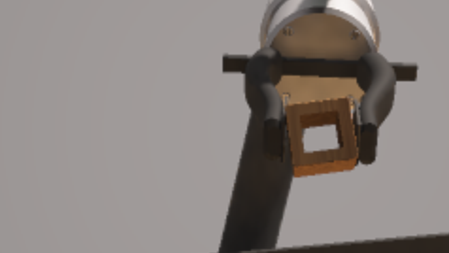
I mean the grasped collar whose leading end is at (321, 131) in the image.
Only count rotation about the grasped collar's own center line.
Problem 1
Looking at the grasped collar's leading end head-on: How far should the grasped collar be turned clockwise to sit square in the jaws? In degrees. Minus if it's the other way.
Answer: 11
